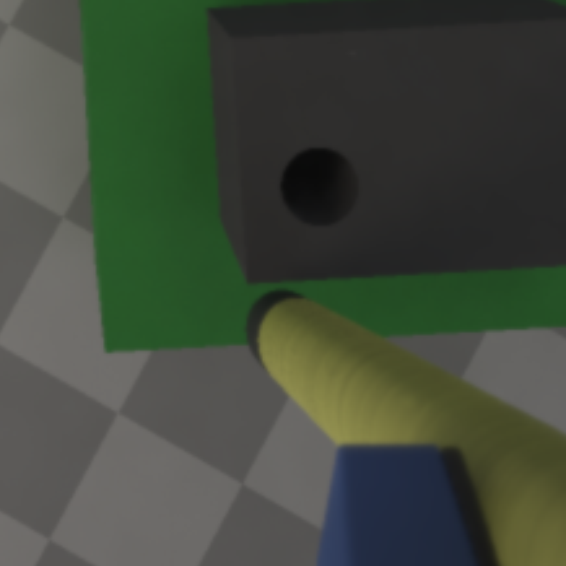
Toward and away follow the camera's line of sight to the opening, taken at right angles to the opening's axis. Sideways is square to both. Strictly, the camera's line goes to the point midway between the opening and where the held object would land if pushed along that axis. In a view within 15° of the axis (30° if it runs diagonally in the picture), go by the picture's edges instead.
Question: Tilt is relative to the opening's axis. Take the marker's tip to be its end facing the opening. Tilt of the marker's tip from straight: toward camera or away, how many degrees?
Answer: Away, 18°
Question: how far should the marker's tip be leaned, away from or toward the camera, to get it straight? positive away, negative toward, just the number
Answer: -18°
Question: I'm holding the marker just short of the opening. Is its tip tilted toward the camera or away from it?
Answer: Away from the camera.
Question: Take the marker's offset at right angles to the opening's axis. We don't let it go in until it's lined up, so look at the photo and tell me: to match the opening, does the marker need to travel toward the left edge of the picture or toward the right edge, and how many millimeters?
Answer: Toward the right edge, 16.6 mm
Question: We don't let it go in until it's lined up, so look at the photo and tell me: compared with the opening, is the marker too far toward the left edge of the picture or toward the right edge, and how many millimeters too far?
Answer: Toward the left edge, 16.6 mm
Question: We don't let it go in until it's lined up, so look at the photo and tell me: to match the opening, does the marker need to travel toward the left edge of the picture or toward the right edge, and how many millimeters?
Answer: Toward the right edge, 16.6 mm
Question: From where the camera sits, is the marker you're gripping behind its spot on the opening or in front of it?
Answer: Behind
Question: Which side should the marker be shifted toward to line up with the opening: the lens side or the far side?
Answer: the lens side
